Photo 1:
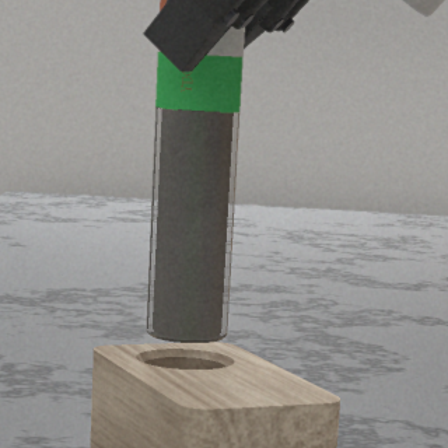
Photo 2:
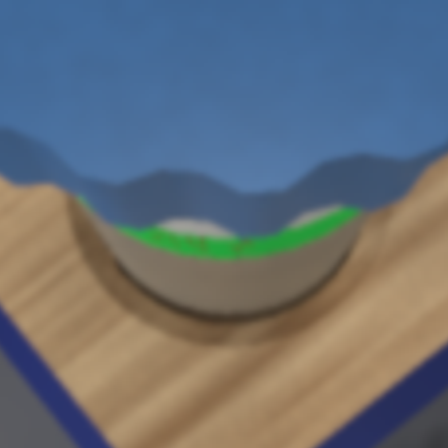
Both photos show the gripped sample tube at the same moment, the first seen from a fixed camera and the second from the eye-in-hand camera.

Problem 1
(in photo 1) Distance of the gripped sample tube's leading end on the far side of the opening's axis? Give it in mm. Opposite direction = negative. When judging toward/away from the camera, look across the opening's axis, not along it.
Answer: 0
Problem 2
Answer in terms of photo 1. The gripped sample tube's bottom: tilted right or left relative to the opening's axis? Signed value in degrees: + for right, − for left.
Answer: 0.0
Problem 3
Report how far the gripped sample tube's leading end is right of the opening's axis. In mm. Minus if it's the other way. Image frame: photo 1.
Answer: 0
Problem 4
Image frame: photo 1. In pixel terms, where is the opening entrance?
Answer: [185, 359]
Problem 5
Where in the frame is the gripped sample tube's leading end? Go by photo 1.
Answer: [186, 335]
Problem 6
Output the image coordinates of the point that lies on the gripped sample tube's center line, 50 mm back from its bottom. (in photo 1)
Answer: [195, 154]
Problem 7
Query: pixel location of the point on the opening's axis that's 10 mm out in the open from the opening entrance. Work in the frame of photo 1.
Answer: [187, 323]
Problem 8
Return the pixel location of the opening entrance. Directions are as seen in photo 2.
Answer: [229, 182]
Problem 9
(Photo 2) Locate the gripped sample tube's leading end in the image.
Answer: [229, 173]
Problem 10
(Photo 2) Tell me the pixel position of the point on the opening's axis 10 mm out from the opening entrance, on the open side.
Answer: [229, 169]
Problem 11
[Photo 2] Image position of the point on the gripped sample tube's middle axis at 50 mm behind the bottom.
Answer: [227, 82]
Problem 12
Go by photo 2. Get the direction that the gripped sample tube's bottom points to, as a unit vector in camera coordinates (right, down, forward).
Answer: [0.02, 0.06, 1.00]
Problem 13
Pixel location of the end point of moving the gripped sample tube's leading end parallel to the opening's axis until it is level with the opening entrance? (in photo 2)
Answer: [229, 182]
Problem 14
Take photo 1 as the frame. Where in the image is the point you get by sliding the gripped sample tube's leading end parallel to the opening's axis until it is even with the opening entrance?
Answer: [185, 359]
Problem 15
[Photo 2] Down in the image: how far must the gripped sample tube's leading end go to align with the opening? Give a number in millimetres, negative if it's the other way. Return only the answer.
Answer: 0
